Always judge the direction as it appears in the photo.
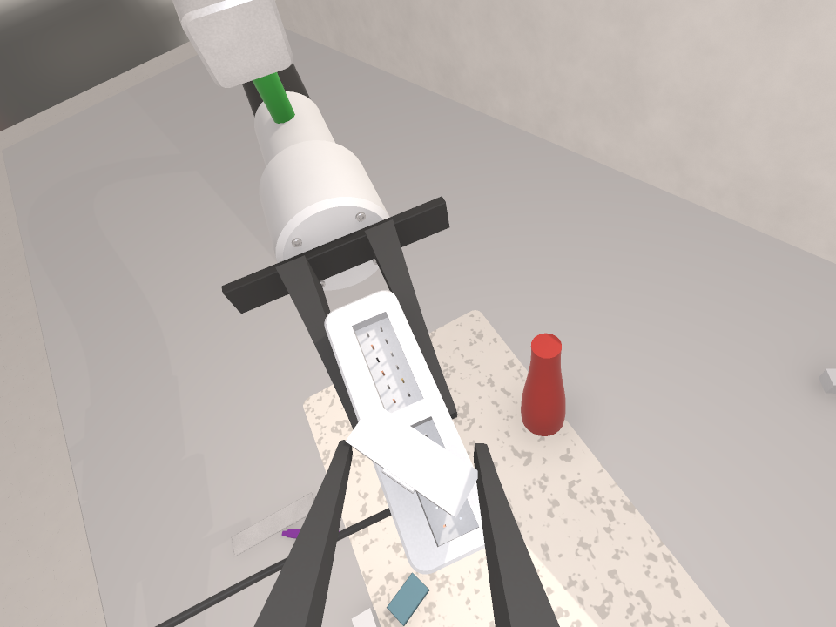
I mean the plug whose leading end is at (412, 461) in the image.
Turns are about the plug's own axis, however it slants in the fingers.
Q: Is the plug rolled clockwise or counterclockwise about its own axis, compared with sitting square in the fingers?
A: clockwise

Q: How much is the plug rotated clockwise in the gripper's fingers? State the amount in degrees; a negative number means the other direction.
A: 32
